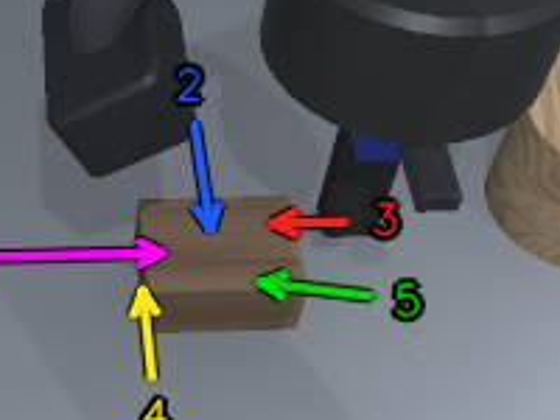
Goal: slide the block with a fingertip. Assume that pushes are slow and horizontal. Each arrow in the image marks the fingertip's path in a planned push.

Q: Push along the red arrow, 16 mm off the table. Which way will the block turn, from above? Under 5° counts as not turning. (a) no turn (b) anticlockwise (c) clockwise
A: b
